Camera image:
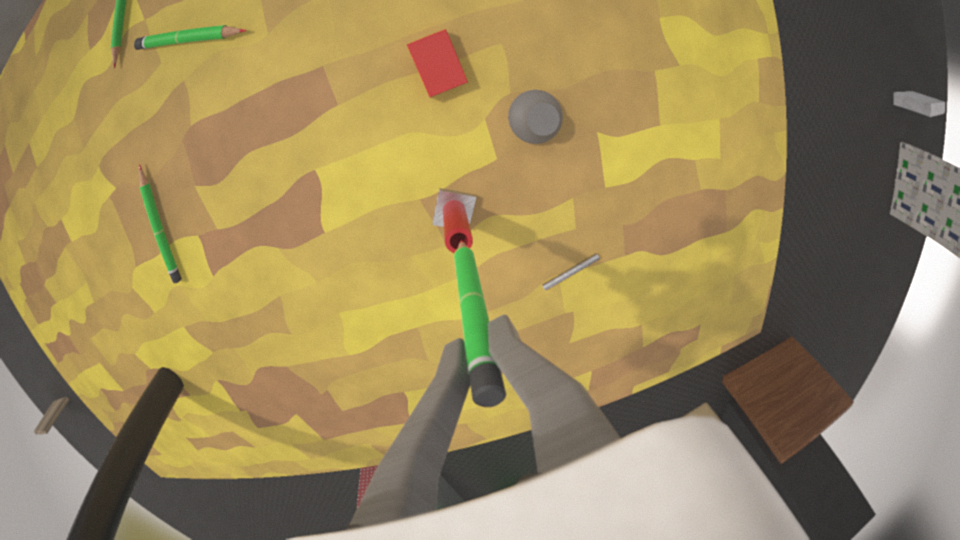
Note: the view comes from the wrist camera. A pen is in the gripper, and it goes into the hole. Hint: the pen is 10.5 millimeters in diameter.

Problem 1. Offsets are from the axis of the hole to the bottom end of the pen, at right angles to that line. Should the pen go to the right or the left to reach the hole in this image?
The left

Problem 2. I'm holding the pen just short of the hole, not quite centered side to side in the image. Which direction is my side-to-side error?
Rightward.

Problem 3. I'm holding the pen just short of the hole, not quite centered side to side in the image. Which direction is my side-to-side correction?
Leftward.

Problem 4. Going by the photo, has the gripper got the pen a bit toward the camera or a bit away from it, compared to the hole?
A bit toward the camera, 2.0 mm.

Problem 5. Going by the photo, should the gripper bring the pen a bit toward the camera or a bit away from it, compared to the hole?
A bit away from the camera, 2.0 mm.
